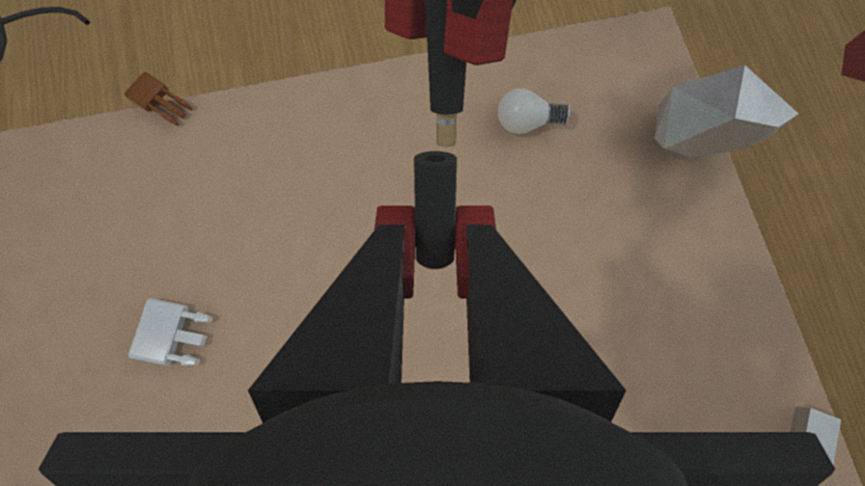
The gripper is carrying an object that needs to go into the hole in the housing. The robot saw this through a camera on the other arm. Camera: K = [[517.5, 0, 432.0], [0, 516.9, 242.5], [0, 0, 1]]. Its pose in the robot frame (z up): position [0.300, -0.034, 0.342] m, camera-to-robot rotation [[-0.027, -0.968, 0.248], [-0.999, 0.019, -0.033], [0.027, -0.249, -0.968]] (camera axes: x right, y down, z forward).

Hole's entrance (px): (435,158)
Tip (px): (446,143)
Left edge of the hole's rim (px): (425,158)
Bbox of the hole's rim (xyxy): [425, 154, 445, 162]
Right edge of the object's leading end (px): (456,143)
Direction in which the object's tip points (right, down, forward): [0.00, 0.87, 0.50]
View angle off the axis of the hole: 69 deg

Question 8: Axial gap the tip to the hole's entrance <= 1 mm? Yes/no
No
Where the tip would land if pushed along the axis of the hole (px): (446,161)

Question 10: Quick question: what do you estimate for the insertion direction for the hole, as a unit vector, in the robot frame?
[-0.72, 0.00, -0.70]

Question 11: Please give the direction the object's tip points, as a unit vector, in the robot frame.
[-0.72, 0.00, -0.70]

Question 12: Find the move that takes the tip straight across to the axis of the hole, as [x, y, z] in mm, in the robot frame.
[1.2, 2.0, -1.2]

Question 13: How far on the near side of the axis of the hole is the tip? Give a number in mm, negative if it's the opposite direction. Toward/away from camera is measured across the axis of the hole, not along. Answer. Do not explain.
+1.6

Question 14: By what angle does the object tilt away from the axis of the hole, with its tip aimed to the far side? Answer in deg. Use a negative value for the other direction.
0

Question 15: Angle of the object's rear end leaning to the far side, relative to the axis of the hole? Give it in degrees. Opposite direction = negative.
0
